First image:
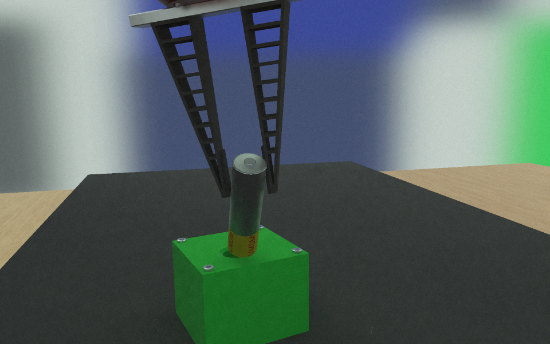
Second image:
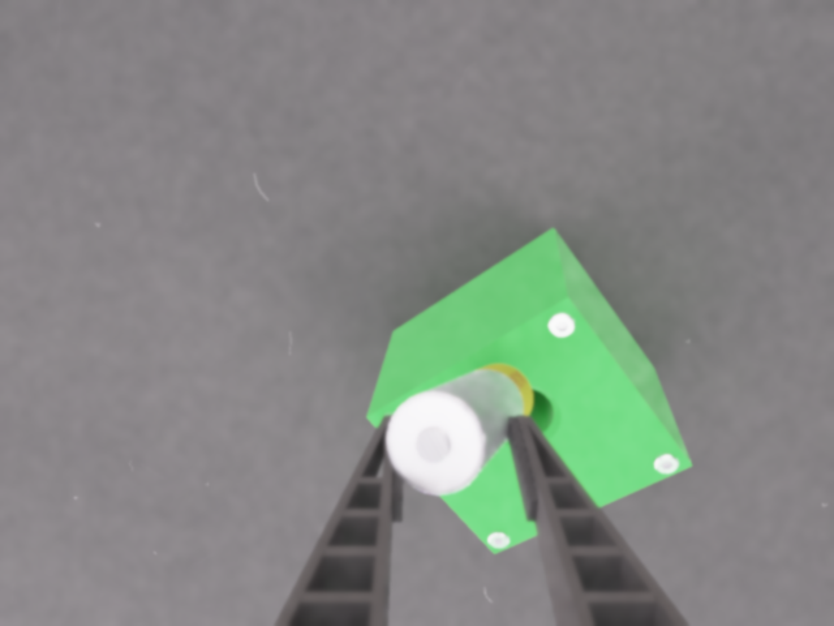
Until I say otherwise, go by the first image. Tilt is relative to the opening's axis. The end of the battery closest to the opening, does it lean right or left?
It leans left.

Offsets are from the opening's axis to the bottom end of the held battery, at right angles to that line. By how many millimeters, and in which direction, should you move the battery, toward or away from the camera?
14 mm away from the camera

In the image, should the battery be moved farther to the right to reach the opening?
No

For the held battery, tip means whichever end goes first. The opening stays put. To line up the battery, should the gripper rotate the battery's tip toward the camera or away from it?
Rotate the tip 29° toward the camera.

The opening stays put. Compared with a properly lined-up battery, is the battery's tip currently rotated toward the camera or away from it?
The tip is rotated 29° away from the camera.
